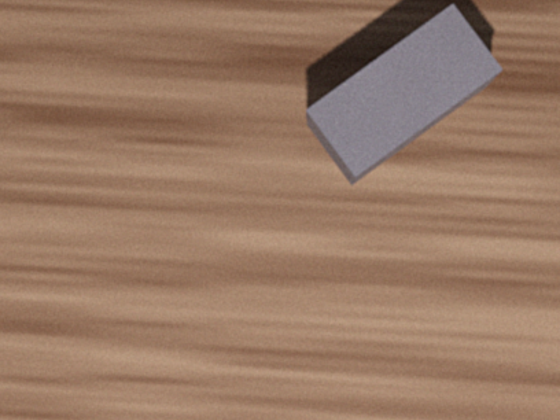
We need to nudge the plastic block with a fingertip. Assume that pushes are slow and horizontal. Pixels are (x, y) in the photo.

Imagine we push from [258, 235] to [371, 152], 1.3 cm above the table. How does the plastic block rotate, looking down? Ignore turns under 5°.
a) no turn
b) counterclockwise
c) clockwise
b
